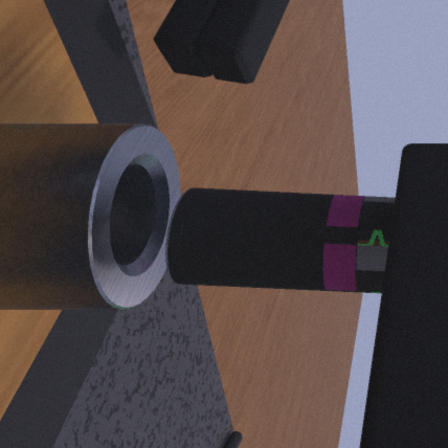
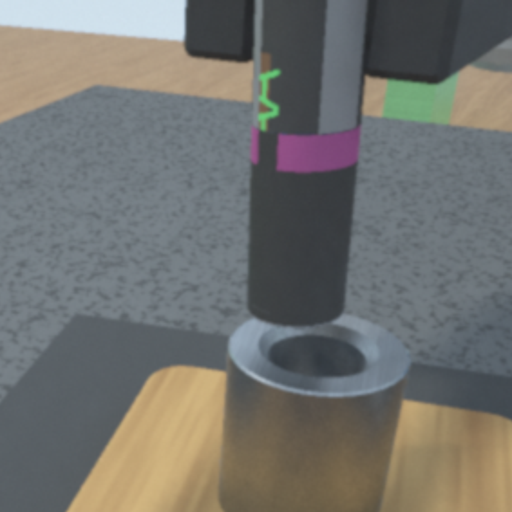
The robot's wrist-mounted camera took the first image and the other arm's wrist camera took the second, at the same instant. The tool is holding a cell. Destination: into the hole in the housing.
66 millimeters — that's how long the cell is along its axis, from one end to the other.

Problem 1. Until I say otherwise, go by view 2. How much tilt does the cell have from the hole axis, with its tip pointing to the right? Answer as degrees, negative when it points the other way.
3
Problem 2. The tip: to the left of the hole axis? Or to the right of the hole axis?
left
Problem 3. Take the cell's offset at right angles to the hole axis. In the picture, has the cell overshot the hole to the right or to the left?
It has overshot to the left.
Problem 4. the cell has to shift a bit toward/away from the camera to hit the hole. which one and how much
toward, 1.3 mm
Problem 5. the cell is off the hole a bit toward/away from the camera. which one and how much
away, 1.3 mm
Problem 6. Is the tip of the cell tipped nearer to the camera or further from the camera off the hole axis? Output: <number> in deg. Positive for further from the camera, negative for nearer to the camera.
-1
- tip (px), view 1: (185, 234)
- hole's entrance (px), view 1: (142, 213)
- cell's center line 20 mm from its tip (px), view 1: (287, 239)
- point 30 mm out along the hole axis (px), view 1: (299, 213)
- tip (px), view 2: (295, 309)
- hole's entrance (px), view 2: (318, 348)
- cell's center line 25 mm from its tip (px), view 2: (302, 178)
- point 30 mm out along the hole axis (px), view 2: (338, 195)
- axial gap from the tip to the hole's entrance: 7.0 mm
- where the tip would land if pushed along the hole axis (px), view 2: (291, 342)
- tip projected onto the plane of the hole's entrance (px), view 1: (148, 235)
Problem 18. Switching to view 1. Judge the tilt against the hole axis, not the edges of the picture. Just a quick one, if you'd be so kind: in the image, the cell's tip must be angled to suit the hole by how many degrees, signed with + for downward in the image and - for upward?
+3°
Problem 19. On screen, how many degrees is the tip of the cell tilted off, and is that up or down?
3°, up
